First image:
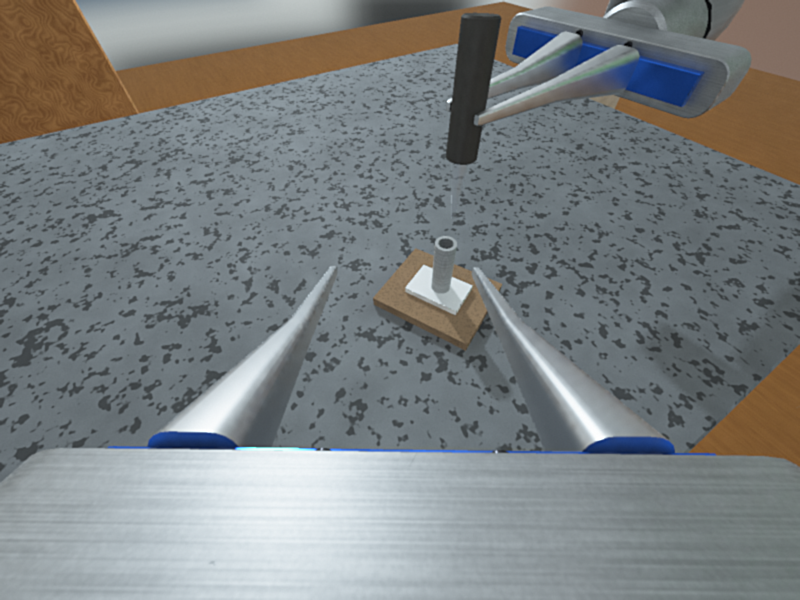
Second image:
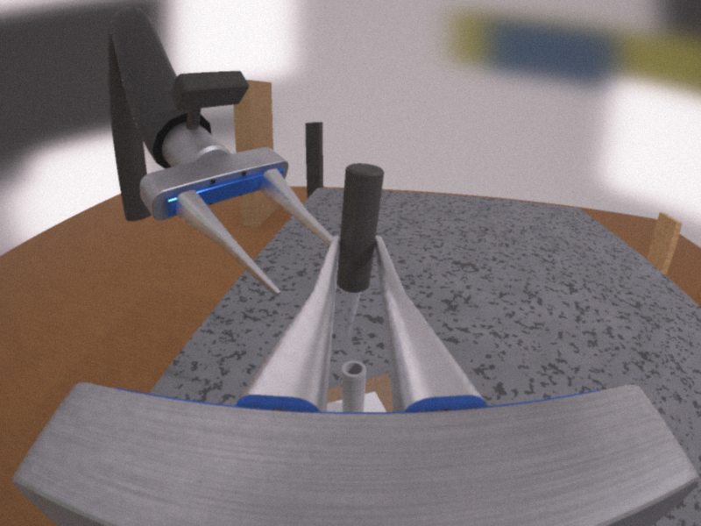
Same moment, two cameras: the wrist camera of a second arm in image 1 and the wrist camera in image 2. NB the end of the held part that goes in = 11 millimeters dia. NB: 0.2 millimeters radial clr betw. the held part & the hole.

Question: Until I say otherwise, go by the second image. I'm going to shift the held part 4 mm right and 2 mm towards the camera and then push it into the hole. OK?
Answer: Not yet. Swing the held part's rear end 4° left and 6° away from the camera, pivoting on its tip. Then make that move, and push it straight in.
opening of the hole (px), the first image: (446, 243)
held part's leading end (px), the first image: (452, 218)
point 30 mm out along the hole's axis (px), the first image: (450, 209)
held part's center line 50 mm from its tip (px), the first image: (463, 140)
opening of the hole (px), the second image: (354, 368)
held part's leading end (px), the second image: (347, 335)
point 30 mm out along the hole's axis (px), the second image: (354, 333)
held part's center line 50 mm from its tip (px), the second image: (354, 268)
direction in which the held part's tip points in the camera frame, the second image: [-0.08, 0.85, 0.52]
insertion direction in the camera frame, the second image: [-0.01, 0.90, 0.44]
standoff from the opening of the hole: 27 mm
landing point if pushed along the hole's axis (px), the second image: (347, 366)
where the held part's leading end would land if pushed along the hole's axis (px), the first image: (448, 247)

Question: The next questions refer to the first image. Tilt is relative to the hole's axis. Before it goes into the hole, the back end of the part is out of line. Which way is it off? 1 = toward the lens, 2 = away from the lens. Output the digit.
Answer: 2

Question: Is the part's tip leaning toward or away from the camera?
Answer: It's leaning toward the camera.
